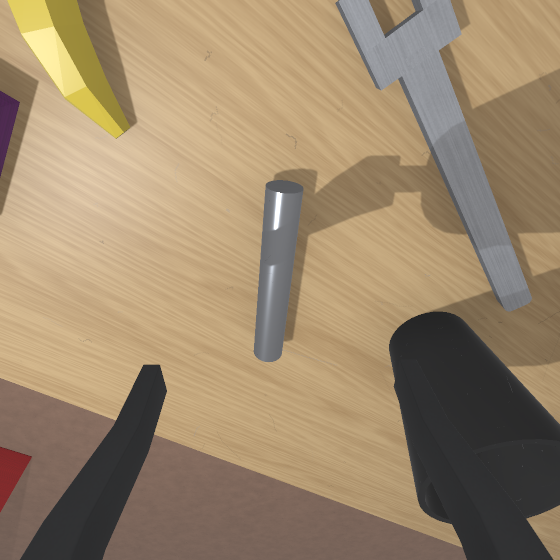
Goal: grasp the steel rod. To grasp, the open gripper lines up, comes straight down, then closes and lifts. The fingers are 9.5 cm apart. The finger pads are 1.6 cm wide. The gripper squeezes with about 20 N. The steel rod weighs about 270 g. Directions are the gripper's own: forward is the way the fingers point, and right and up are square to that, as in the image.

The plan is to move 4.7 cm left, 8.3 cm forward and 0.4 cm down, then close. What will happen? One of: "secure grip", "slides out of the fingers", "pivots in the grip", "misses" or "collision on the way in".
collision on the way in

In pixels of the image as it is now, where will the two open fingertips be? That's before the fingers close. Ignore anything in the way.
(121, 276) and (279, 273)

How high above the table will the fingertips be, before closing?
0.6 cm
